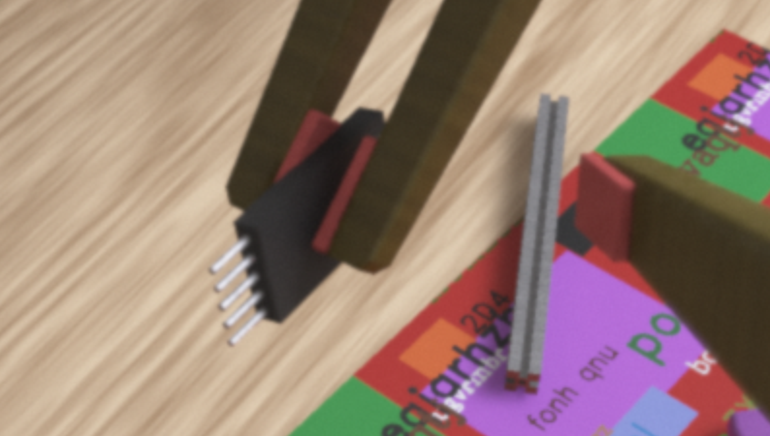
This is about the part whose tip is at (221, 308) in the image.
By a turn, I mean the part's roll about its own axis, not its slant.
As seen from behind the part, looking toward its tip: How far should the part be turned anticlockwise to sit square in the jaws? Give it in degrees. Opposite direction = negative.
18

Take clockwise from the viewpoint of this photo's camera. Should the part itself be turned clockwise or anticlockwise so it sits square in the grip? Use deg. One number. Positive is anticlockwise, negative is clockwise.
-18
